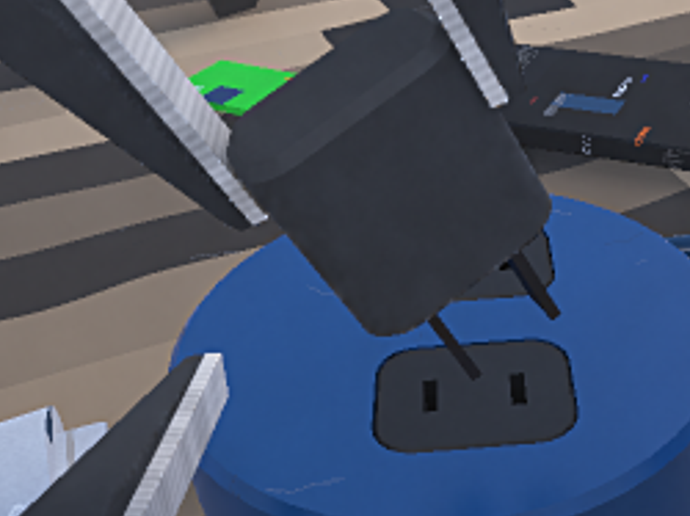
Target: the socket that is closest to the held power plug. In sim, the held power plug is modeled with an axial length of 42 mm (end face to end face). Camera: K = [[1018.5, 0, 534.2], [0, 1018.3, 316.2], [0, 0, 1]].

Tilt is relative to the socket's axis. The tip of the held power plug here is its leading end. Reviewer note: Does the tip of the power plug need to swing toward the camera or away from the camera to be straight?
The tip needs to swing 5° toward the camera.
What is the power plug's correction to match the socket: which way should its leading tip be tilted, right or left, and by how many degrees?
Left, 24 degrees
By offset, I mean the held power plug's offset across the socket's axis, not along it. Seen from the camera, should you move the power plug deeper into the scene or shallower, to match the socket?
Deeper
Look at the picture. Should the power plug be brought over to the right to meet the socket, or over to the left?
left
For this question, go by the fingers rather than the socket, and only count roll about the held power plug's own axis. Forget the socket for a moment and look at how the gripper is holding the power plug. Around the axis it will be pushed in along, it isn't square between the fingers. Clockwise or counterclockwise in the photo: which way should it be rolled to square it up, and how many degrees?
clockwise, 21 degrees
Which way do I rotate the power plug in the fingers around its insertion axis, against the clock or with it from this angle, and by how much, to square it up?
With the clock, 21°
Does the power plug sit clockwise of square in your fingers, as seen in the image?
No
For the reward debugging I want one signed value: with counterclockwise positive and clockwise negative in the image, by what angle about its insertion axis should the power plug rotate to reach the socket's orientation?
-22°
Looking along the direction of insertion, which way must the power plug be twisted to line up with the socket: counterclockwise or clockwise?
clockwise
